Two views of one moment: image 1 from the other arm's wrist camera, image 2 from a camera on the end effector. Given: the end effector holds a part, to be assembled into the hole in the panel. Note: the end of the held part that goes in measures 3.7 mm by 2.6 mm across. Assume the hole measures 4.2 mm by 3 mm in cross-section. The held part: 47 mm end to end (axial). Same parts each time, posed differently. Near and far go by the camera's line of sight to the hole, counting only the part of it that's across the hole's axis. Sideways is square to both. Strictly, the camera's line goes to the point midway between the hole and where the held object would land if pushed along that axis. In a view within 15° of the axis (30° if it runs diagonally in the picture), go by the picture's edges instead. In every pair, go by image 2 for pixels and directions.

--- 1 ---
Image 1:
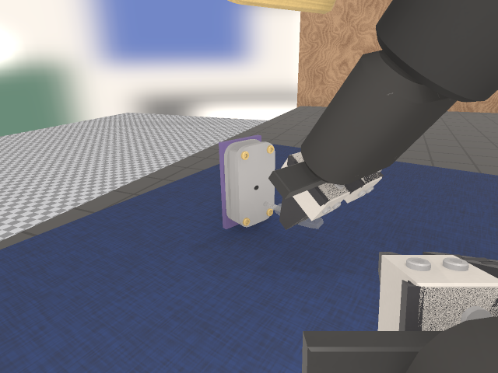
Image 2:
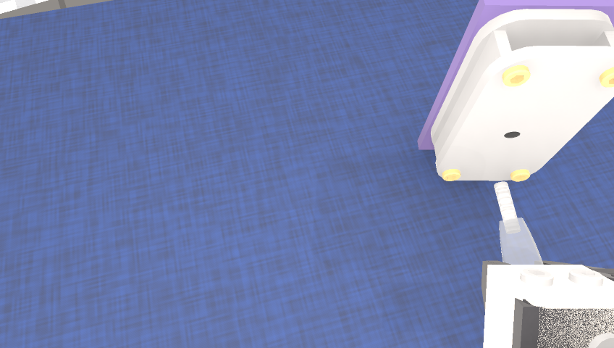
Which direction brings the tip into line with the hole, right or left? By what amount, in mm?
Right, 6.2 mm
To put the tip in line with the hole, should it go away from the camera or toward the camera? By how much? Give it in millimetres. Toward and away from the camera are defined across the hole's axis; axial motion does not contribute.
Toward, 5.0 mm
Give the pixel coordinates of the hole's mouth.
(512, 134)
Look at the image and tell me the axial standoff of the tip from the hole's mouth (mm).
12.2 mm

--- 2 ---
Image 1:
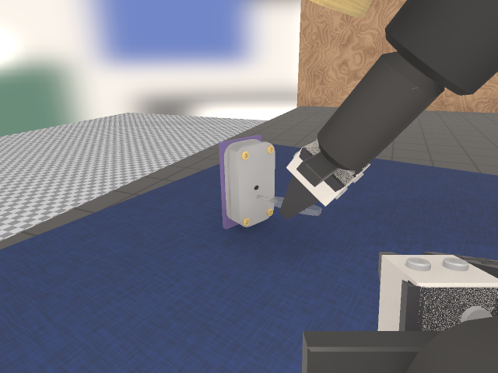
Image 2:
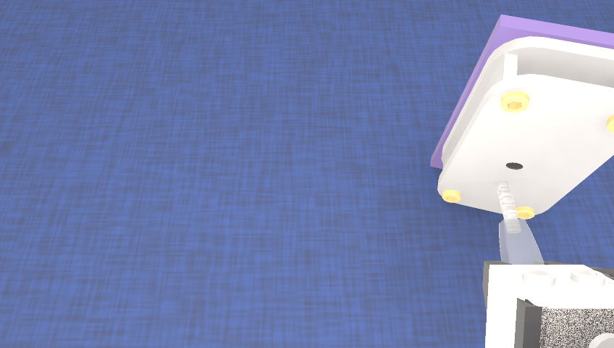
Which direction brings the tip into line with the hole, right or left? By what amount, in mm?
Right, 3.0 mm
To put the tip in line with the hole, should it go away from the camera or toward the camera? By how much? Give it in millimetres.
Toward, 5.0 mm
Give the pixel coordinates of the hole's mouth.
(514, 166)
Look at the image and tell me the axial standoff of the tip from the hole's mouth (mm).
2.6 mm

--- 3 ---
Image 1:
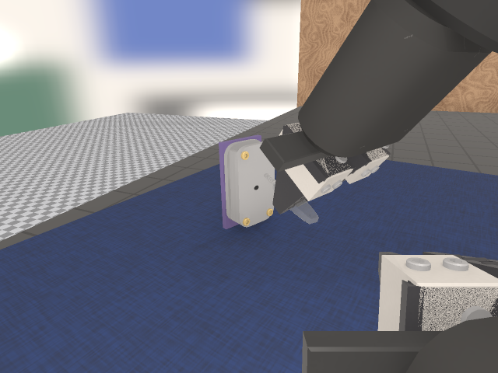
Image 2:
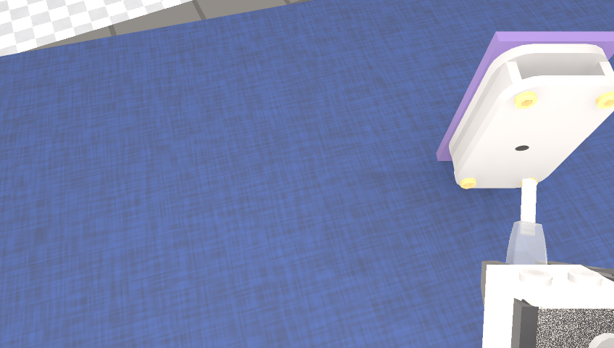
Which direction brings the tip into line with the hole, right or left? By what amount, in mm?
Right, 0.6 mm
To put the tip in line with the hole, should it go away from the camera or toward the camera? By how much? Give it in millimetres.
Away, 21.3 mm
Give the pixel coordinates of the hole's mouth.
(522, 148)
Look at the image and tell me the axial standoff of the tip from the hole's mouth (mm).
22.1 mm

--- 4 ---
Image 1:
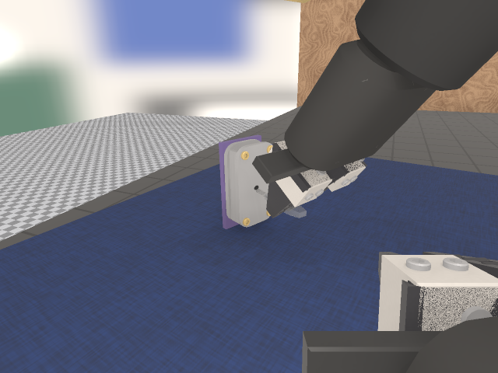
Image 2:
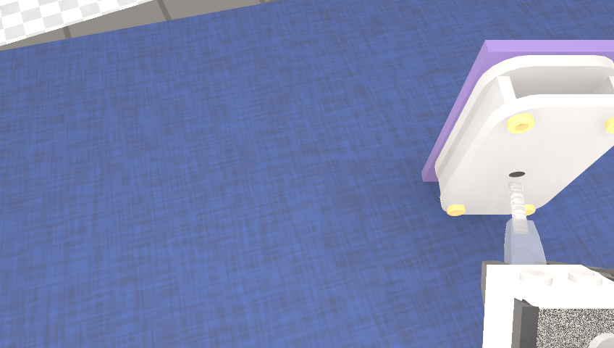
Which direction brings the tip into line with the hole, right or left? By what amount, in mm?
Right, 1.1 mm
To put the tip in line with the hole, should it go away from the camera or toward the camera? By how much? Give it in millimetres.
Toward, 1.1 mm
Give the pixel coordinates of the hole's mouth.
(516, 174)
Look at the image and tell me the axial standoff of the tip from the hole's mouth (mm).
2.2 mm
